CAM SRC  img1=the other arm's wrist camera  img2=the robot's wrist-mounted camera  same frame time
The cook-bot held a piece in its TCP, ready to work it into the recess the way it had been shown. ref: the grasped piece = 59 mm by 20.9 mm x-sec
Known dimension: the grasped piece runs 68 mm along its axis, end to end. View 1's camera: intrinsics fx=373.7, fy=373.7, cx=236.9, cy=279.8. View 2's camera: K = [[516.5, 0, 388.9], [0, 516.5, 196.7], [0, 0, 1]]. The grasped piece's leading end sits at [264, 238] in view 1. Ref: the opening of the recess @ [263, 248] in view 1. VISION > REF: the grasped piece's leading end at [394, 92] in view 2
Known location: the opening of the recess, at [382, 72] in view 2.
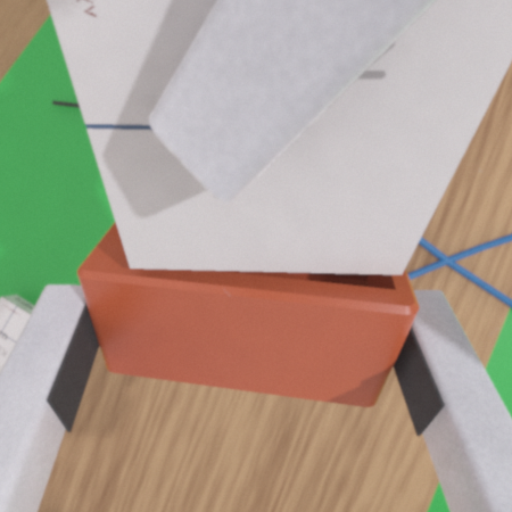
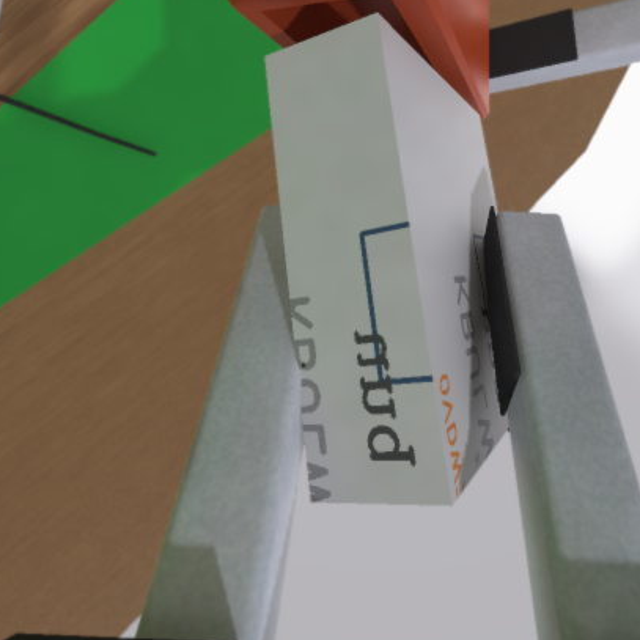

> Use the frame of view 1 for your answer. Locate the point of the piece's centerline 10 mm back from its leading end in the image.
[267, 204]
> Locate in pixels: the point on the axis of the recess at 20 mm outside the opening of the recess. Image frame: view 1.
[270, 171]
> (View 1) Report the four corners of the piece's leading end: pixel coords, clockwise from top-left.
[147, 208], [380, 213], [401, 274], [130, 268]
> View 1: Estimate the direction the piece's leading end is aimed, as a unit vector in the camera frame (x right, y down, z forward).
[-0.01, 0.65, 0.76]
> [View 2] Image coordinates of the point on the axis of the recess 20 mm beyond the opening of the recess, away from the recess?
[379, 164]
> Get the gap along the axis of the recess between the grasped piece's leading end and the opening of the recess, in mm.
4.6
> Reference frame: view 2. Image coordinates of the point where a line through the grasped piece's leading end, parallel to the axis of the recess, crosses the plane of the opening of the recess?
[395, 70]
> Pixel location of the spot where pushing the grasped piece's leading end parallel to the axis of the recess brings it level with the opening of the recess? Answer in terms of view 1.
[263, 254]
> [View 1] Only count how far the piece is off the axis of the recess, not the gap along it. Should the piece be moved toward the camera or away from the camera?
away from the camera
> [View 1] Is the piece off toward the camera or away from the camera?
toward the camera
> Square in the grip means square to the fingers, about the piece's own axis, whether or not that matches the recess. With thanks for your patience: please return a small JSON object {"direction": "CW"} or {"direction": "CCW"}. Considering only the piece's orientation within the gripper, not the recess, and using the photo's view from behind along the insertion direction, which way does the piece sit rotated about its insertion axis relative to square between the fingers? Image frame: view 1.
{"direction": "CCW"}
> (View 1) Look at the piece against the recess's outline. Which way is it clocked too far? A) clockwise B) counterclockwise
B
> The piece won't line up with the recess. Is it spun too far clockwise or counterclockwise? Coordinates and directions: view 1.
It's spun 7° too far counterclockwise.
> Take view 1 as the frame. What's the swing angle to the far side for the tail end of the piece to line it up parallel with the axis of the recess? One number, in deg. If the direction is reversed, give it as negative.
+11
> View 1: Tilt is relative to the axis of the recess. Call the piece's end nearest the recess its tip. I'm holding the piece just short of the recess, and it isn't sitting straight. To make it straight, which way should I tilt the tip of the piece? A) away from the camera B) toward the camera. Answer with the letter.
B
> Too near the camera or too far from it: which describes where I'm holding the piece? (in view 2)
Too near the camera.
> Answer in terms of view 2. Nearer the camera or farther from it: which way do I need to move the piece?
Farther from it.
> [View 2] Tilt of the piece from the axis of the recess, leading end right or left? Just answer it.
left
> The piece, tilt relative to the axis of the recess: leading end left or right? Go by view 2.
left
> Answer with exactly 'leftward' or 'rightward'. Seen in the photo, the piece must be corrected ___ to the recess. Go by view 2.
leftward
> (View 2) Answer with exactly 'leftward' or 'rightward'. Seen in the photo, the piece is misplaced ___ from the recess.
rightward
